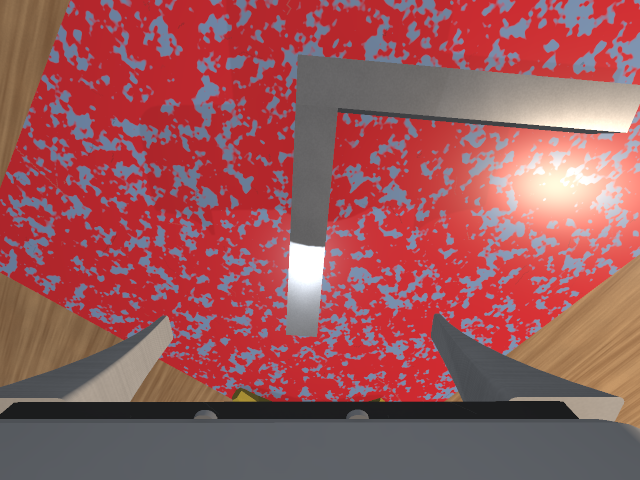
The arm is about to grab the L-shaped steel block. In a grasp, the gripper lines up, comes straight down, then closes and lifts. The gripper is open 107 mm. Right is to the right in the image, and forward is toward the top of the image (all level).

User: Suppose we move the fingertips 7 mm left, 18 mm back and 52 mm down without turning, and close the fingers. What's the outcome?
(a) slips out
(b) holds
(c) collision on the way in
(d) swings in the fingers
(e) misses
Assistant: d
